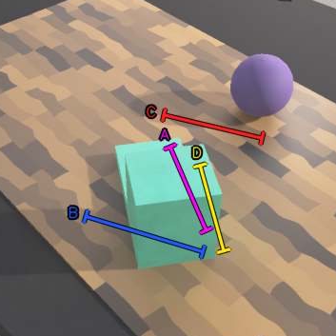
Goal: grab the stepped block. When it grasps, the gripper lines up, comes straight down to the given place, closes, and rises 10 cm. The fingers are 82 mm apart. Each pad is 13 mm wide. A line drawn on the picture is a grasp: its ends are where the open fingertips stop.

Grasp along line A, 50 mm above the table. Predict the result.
It's held firmly, and lifts cleanly.
